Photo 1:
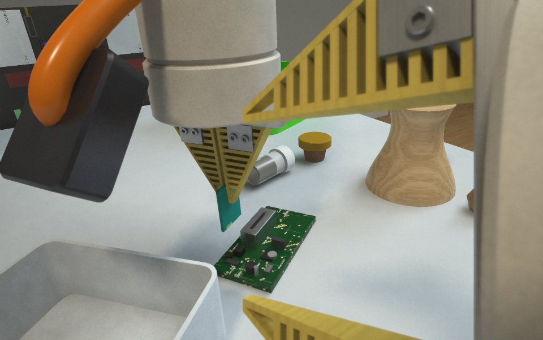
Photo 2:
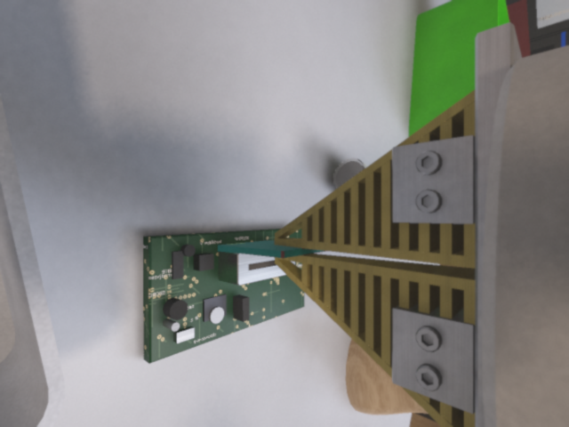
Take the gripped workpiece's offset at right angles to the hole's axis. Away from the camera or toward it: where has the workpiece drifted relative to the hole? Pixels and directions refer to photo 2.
Toward it
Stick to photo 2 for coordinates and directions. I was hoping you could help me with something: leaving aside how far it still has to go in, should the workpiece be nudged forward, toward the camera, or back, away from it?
back
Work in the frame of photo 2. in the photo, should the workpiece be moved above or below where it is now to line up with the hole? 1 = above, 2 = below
2
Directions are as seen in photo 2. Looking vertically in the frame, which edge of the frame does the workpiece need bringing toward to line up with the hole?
The bottom edge
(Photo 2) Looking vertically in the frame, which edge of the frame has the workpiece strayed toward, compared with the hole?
The top edge
